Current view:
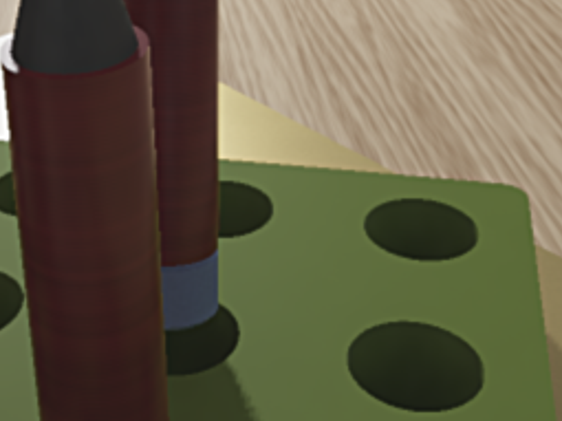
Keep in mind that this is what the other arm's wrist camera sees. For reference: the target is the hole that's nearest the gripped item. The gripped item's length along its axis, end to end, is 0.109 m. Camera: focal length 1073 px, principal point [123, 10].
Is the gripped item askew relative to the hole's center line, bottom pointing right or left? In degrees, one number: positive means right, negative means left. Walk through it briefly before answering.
Bottom at [167, 308]
30 mm back along its center line: [166, 127]
If it were straight, that would be at [158, 142]
The difference has a component of 8.1 px right
At about 6.66 px/mm, that's 8.1 / 6.66 = 1.2 mm
Its rear end leans asin(1.2 / 30) = 2° that way, so its bottom points left
=> -2

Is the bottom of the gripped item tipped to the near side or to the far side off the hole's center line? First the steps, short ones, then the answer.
If it were straight, the gripped item would be seen about 52° from end-on
It's seen about 63° from end-on
Its rear end leans 63 - 52 = 11° to the far side, so its bottom points to the near side
=> Near side

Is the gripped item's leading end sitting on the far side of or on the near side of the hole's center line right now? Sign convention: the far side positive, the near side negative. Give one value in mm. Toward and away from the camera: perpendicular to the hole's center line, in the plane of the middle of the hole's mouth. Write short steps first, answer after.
Bottom at [167, 308], hole at [176, 332]
Gap along the axis ≈ 5.4 mm
Pushed straight in, it lands at [168, 336]
Its miss has a component of 4.0 px to the near side
Scale that way ≈ 4.09 px/mm
Offset = 4.0 / 4.09 = 1.0 mm
=> -1.0
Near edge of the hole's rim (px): [179, 375]
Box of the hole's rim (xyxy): [114, 293, 239, 375]
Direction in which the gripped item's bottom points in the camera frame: [0.01, 0.98, 0.20]
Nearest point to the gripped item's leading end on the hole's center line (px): [175, 304]
